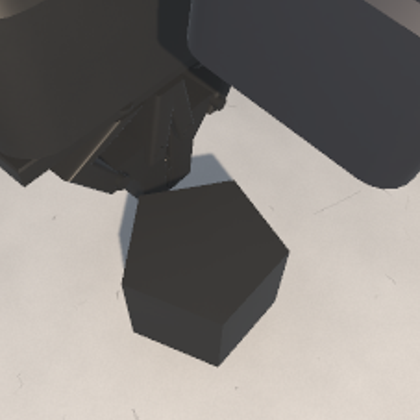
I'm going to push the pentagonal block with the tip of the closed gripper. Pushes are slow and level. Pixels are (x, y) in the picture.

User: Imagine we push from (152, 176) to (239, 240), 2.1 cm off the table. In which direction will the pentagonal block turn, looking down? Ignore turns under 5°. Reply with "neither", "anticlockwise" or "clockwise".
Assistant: clockwise
